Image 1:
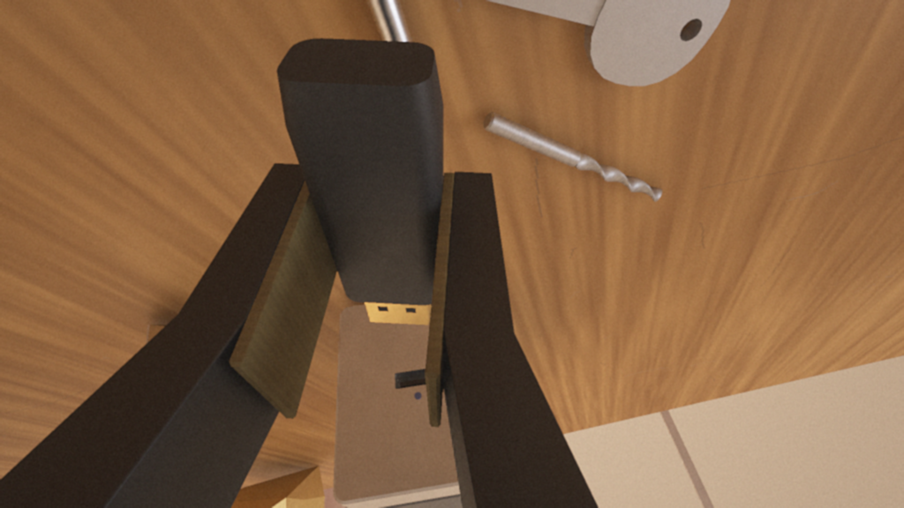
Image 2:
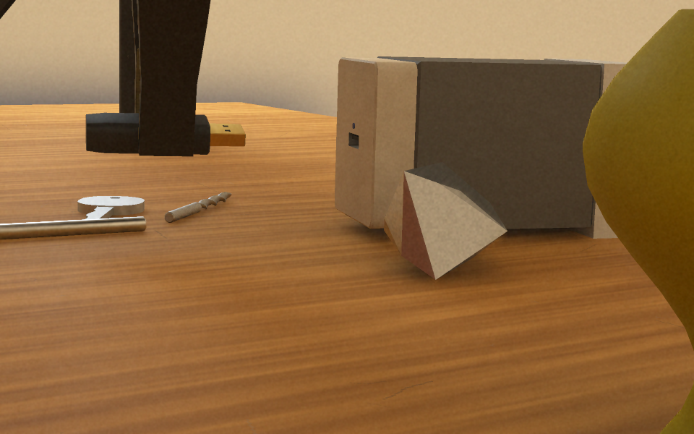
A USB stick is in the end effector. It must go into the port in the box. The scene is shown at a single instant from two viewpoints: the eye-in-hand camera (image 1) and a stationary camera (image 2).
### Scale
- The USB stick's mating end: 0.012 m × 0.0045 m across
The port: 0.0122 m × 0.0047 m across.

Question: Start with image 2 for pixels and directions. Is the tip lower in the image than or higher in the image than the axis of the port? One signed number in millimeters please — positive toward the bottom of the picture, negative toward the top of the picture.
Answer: -1.9
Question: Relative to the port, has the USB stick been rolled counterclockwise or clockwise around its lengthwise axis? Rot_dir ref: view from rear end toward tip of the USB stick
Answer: clockwise
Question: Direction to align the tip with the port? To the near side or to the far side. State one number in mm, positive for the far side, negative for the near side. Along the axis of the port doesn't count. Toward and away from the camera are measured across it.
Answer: -0.8
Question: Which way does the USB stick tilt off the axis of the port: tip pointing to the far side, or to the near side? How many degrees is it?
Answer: 3.1° to the near side
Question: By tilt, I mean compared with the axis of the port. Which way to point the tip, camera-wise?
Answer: Away from the camera.
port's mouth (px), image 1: (416, 377)
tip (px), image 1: (400, 314)
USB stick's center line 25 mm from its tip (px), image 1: (387, 233)
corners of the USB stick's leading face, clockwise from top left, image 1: (373, 303), (431, 306), (429, 325), (369, 322)
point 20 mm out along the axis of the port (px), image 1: (407, 347)
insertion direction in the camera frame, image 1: [0.04, 0.62, 0.78]
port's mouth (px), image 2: (353, 140)
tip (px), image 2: (243, 135)
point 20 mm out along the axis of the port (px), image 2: (297, 140)
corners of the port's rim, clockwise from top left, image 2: (348, 132), (359, 135), (358, 149), (348, 145)
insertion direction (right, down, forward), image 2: [0.96, -0.02, 0.28]
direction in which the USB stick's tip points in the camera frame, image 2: [0.97, 0.00, 0.23]
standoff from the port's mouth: 38.7 mm
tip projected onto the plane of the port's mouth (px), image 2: (353, 135)
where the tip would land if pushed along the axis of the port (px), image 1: (420, 383)
